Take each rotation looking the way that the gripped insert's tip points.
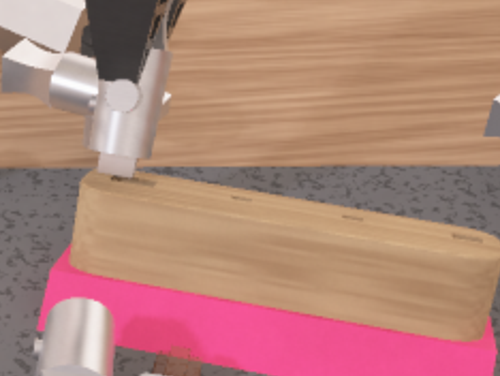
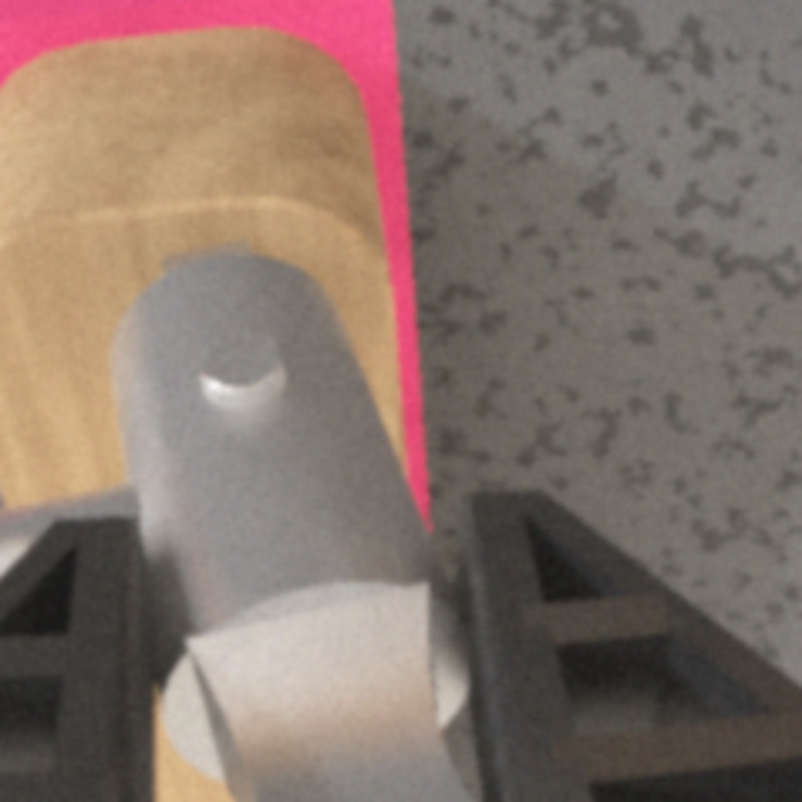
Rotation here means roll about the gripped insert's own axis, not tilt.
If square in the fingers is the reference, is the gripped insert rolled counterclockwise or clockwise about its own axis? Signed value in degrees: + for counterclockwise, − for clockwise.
3.8
